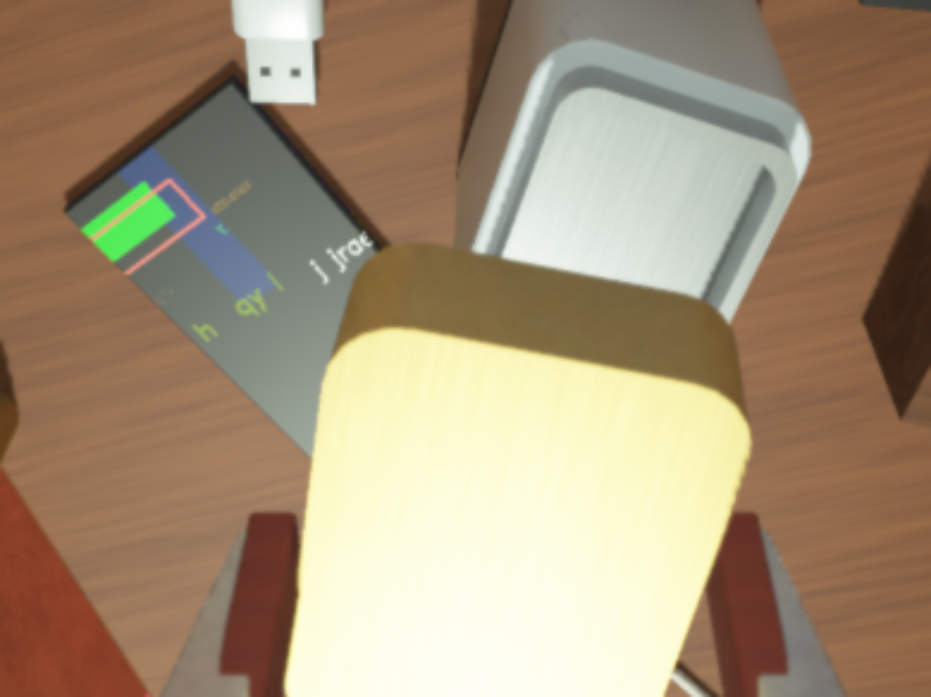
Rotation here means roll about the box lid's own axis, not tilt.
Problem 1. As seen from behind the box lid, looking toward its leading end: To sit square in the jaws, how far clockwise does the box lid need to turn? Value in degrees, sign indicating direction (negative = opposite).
-11
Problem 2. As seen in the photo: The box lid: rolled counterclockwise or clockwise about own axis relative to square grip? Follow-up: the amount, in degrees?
clockwise, 11°
